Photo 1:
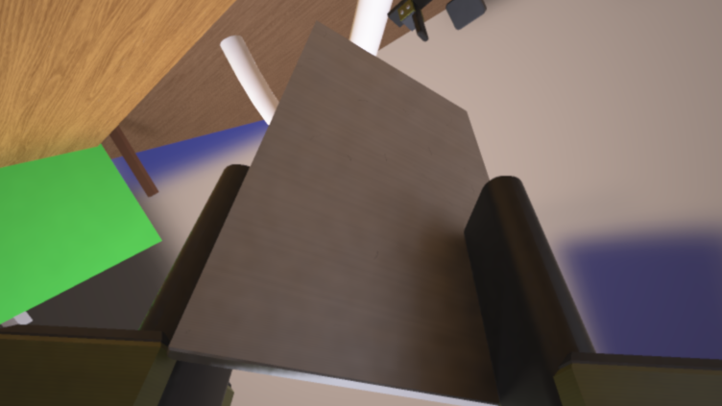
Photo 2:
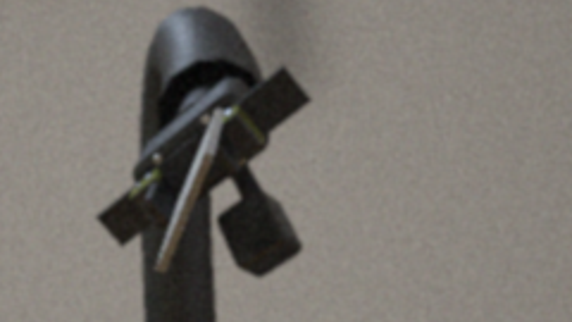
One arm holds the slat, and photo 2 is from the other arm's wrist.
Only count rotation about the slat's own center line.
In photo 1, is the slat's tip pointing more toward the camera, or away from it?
Away

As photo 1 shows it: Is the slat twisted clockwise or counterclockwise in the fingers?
Clockwise

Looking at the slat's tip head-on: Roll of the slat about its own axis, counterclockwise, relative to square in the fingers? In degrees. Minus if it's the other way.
29

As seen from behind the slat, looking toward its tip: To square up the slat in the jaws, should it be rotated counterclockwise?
Yes
